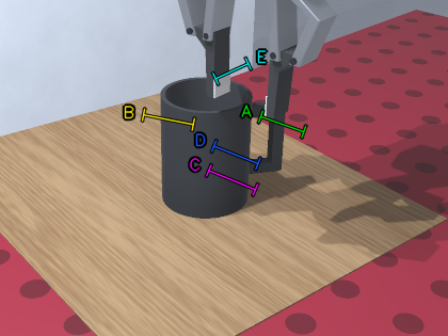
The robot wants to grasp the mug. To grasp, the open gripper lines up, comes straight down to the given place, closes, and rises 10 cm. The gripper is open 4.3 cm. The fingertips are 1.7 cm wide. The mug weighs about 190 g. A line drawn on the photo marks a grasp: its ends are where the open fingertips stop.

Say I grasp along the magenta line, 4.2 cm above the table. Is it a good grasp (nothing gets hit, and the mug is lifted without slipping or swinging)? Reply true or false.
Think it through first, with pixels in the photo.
Open fingertips: (208, 170) and (255, 189)
Way in: a finger hits the mug at (209, 113).
Answer: false
